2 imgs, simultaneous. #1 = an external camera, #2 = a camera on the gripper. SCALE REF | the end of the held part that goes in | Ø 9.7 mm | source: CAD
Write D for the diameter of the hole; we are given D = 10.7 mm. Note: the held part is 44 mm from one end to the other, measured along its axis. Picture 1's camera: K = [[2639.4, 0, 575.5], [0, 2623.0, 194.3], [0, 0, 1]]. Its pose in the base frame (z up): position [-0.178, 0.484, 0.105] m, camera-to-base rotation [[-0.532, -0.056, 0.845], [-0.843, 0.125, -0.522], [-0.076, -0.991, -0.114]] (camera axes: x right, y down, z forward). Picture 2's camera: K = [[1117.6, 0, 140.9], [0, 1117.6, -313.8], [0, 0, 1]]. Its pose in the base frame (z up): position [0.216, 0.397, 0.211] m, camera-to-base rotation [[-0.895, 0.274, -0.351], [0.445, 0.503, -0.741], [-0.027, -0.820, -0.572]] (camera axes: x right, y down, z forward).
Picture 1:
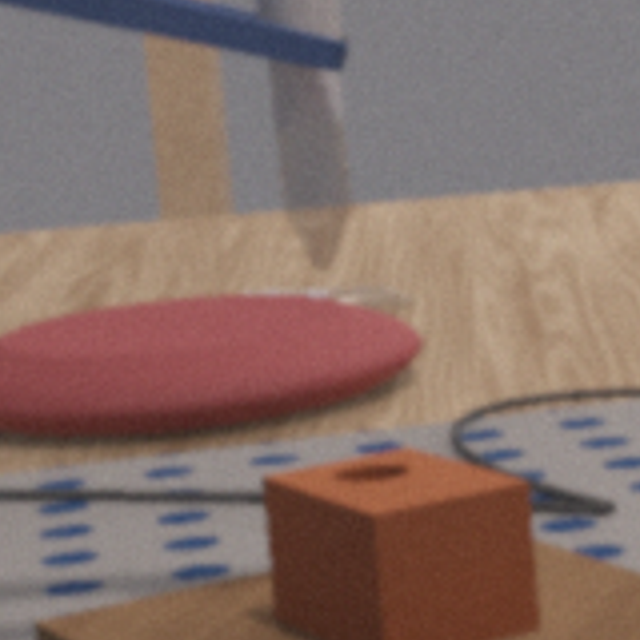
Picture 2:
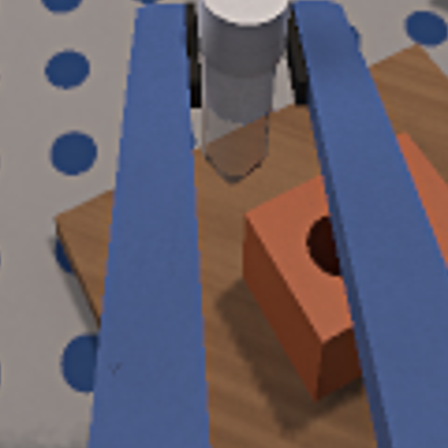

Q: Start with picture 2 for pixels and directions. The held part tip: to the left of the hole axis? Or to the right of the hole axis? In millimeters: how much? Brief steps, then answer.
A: Tip at (231, 177), hole at (339, 245)
Gap along the axis ≈ 27.2 mm
Pushed straight in, it lands at (228, 271)
Its miss has a component of 108.1 px left
Scale that way ≈ 6.15 px/mm
Offset = 108.1 / 6.15 = 17.6 mm
Answer: 17.6 mm left
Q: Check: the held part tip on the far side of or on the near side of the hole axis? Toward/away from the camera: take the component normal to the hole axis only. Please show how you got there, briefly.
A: Picture 2: tip at (231, 177), hole at (339, 245)
Picture 1: tip at (323, 267), hole at (371, 473)
Let g be the gap along the axis, d the offset away from picture 2's camera, and s the offset to the right in picture 2
s ≈ -17.6 mm
In picture 2 it looks 5.4 mm out along the axis: 0.49 g + 0.87 d + 0.07 s = 5.4
In picture 1 it looks 30.5 mm out along the axis: 0.98 g - 0.04 d - 0.21 s = 30.5
Solving: g = 27.0 mm, d = -7.6 mm
Answer: near side
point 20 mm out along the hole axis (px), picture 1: (359, 333)
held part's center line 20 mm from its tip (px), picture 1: (309, 131)
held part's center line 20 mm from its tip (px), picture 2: (237, 98)
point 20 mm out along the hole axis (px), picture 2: (348, 177)
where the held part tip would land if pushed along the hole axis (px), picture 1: (340, 449)
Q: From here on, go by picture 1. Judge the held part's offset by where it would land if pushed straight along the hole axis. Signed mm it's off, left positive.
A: 4.1 mm
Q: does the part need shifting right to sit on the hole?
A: yes
